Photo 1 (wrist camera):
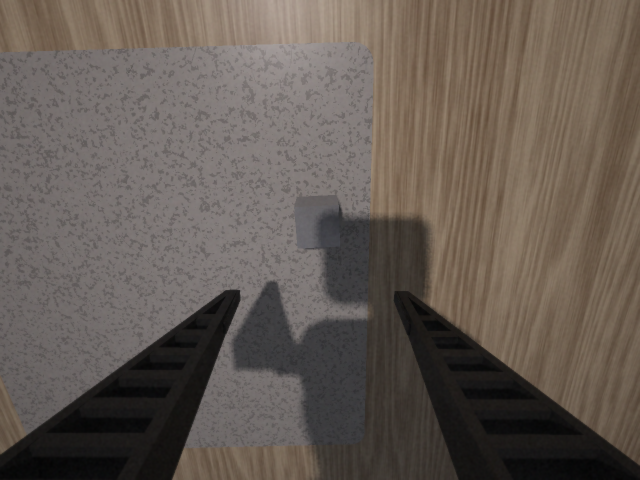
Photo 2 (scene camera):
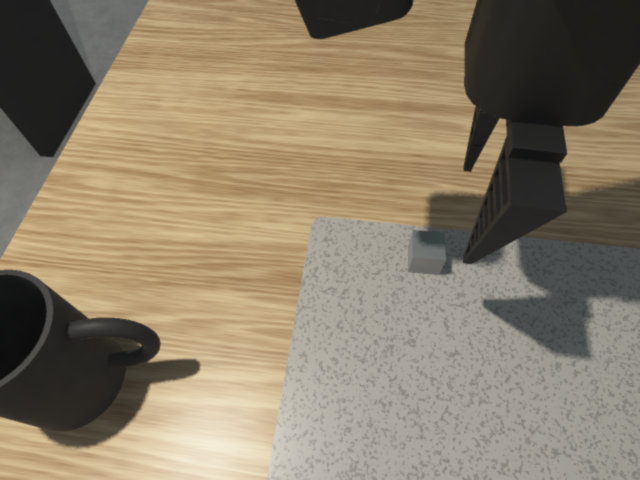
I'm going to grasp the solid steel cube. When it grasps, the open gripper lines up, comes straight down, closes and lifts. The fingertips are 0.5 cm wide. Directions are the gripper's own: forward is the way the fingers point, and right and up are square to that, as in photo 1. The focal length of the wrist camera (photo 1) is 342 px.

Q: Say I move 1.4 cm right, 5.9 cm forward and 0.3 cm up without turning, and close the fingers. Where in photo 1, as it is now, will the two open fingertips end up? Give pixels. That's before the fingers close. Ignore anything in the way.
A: (286, 239) and (397, 240)

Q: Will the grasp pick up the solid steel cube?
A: No
